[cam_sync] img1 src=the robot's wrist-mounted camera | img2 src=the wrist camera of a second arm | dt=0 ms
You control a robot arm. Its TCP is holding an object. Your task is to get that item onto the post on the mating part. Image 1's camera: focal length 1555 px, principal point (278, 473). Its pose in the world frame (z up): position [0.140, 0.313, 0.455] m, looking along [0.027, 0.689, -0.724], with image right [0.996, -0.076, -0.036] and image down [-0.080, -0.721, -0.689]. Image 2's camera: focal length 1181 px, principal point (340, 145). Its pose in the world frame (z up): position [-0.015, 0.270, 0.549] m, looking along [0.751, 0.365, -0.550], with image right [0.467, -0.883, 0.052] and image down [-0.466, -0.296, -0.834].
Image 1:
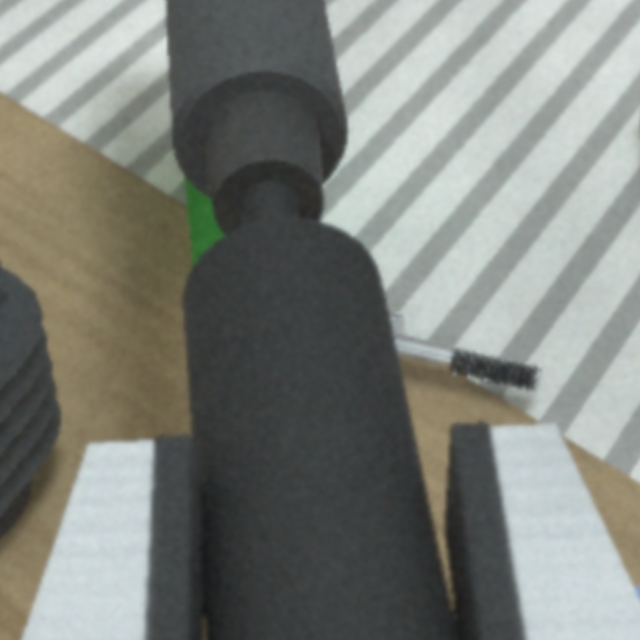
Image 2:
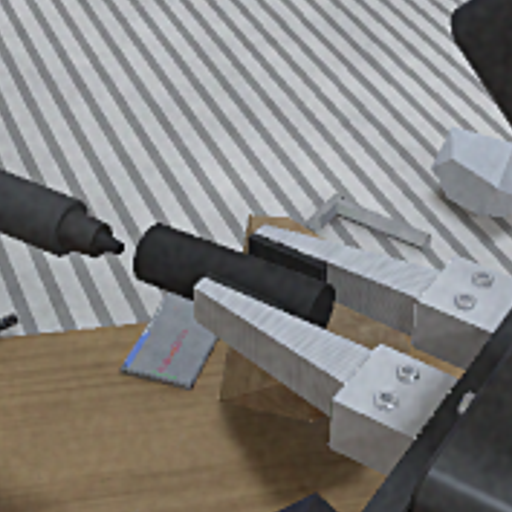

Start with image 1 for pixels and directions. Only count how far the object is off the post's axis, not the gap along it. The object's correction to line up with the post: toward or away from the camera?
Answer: Away

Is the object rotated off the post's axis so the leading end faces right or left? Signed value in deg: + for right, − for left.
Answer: -1
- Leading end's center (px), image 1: (282, 296)
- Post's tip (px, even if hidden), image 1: (274, 253)
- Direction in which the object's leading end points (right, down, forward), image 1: [-0.09, -0.71, 0.70]
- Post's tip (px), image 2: (121, 249)
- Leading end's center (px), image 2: (149, 251)
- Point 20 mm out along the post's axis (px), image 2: (199, 280)
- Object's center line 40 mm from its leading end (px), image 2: (316, 313)
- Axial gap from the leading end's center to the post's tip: 7.5 mm
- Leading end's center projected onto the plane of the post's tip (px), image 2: (120, 240)
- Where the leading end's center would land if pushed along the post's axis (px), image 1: (274, 225)
